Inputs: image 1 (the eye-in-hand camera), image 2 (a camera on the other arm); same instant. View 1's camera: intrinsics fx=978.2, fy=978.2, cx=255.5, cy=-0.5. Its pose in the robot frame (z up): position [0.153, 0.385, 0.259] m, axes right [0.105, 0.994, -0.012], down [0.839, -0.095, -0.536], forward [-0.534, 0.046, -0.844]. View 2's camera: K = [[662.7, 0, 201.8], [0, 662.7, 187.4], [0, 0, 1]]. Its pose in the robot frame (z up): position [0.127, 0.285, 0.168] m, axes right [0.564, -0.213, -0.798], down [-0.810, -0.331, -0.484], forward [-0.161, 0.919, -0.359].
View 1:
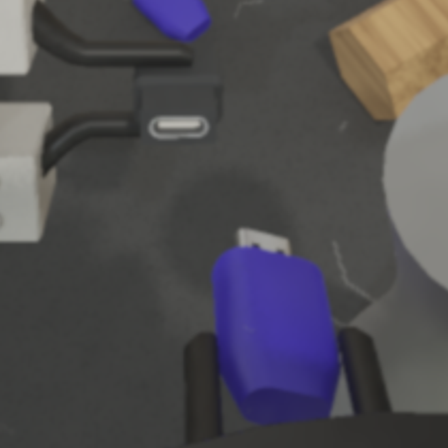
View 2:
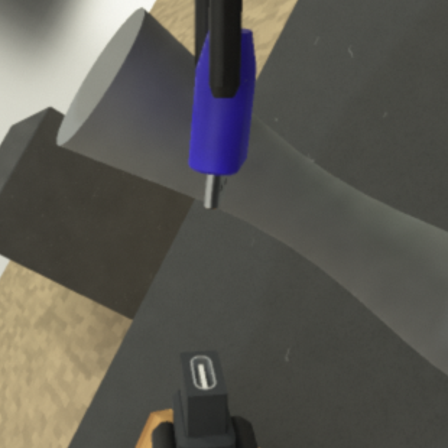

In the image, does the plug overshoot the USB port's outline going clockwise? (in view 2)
Yes.

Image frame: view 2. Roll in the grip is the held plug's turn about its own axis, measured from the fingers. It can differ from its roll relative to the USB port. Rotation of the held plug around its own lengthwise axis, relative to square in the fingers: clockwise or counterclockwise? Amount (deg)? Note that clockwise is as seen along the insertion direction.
Clockwise, 19.9°

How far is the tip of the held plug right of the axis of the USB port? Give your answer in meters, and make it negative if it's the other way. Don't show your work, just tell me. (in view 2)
+0.0017

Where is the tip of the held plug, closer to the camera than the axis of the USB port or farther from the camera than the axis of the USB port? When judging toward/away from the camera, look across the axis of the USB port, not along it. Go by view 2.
Farther

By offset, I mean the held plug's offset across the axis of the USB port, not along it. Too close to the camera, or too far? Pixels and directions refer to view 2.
Too far.

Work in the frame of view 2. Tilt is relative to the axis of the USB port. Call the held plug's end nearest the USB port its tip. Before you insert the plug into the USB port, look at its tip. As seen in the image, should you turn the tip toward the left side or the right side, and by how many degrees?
The right side, 4.4 degrees

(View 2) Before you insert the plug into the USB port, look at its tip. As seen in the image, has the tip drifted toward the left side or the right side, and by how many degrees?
The left side, 4.4 degrees
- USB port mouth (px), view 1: (178, 127)
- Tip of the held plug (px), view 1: (262, 239)
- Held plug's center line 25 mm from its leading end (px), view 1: (282, 380)
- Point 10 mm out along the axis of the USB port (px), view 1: (179, 159)
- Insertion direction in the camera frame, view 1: [-0.08, -0.38, 0.92]
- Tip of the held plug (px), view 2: (214, 201)
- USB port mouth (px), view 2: (202, 372)
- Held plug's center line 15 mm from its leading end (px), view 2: (222, 117)
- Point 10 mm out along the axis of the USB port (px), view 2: (203, 320)
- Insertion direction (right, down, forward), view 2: [-0.01, 0.94, 0.34]
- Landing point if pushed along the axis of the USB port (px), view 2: (212, 333)
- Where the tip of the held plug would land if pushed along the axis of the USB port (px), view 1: (249, 143)

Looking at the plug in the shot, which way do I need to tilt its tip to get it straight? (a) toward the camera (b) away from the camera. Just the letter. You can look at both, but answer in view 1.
b

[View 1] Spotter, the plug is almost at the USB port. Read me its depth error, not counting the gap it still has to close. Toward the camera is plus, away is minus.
-4.2 mm

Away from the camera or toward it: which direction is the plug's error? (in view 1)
Away from the camera.
